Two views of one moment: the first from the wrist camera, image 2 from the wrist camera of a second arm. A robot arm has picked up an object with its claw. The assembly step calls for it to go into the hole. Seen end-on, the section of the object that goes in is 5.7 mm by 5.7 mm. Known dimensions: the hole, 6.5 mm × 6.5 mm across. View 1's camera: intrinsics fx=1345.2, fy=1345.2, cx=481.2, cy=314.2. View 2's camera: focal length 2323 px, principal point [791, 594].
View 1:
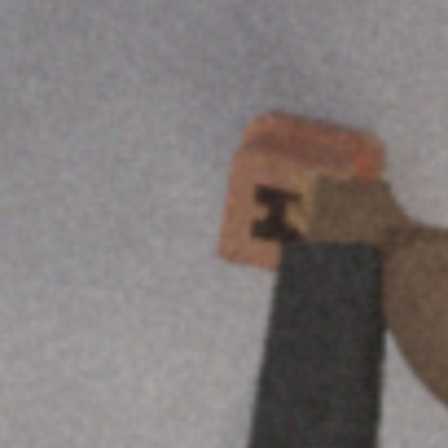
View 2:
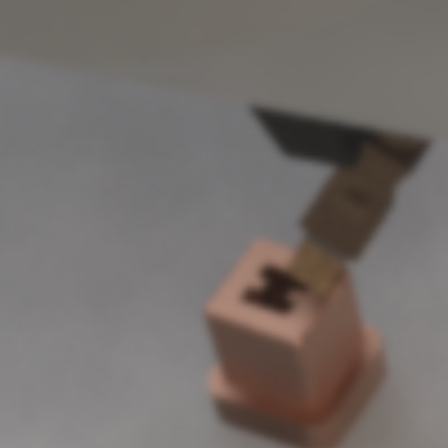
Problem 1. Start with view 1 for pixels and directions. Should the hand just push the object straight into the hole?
Not yet. Tilt the object's tail end 28° left and 3° up in the image, pivoting on its leading end. Turn it 3° clockwise, as seen from its tail end. Move the object 4.1 mm left and 3.0 mm down in the image. Then guide it straight in.
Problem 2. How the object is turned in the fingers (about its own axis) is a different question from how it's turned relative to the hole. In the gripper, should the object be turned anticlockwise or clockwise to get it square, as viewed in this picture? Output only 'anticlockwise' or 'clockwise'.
anticlockwise
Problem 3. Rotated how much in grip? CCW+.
-10°
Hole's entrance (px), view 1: [280, 217]
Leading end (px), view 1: [312, 195]
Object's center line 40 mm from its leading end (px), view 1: [444, 303]
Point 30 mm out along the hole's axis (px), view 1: [212, 285]
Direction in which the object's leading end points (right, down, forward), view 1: [-0.40, -0.32, 0.86]
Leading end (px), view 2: [314, 268]
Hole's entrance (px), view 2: [276, 289]
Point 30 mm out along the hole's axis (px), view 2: [229, 106]
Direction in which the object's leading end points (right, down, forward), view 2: [-0.46, 0.38, 0.80]
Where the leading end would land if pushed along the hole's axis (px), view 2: [316, 276]
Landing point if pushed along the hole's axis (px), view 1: [314, 193]
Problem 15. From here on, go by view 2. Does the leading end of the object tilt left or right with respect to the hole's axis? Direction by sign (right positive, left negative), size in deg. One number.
-23
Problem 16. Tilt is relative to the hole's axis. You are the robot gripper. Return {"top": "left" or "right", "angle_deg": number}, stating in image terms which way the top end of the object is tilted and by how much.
{"top": "right", "angle_deg": 23}
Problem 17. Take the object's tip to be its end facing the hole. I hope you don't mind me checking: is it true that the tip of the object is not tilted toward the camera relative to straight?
Yes
